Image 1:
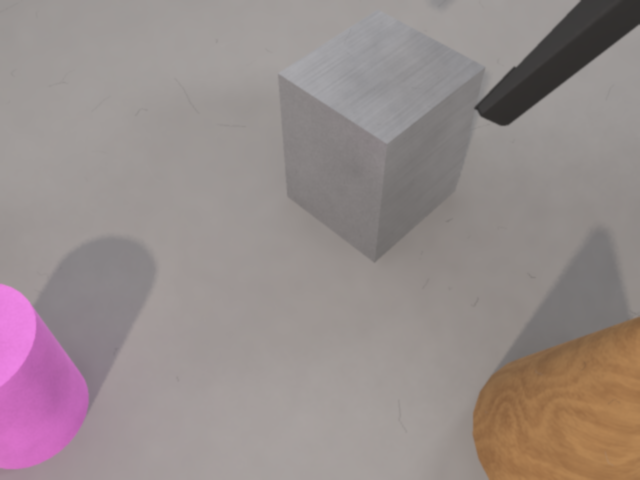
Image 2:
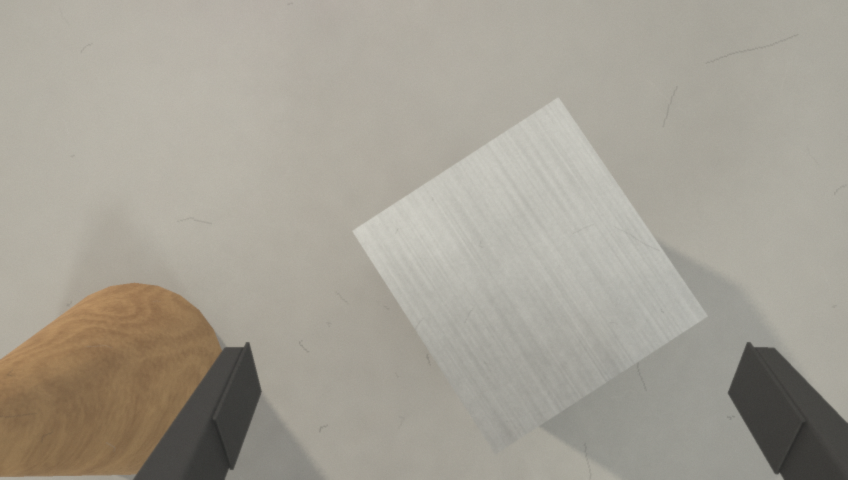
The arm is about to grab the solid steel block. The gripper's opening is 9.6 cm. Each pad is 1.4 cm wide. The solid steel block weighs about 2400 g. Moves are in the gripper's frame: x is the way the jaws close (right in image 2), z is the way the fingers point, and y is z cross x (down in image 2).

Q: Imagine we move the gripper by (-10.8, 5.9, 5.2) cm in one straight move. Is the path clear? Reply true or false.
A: false

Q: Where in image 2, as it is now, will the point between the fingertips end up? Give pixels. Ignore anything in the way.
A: (160, 382)

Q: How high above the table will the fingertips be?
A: 2.5 cm

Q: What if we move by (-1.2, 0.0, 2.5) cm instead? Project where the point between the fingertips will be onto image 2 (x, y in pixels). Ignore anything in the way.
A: (433, 292)

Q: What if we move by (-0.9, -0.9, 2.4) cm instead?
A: (447, 262)

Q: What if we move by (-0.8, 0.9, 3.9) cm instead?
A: (450, 287)

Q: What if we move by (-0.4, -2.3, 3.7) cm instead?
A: (466, 184)
